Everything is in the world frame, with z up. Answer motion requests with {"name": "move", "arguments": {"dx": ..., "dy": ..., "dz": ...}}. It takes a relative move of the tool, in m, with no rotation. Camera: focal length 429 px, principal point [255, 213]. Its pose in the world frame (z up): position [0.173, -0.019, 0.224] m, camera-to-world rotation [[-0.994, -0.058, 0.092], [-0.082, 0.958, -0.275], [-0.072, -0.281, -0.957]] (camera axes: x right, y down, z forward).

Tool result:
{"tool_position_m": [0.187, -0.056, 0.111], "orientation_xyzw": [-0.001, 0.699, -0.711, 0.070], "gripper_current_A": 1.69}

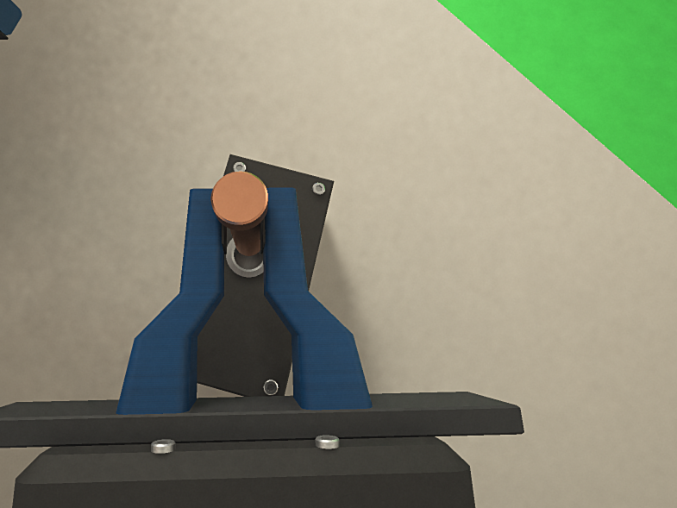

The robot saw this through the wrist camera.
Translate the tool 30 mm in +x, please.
{"name": "move", "arguments": {"dx": 0.030, "dy": 0.000, "dz": 0.000}}
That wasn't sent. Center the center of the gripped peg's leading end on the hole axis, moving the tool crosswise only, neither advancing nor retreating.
{"name": "move", "arguments": {"dx": 0.000, "dy": 0.001, "dz": 0.000}}
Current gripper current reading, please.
1.69 A
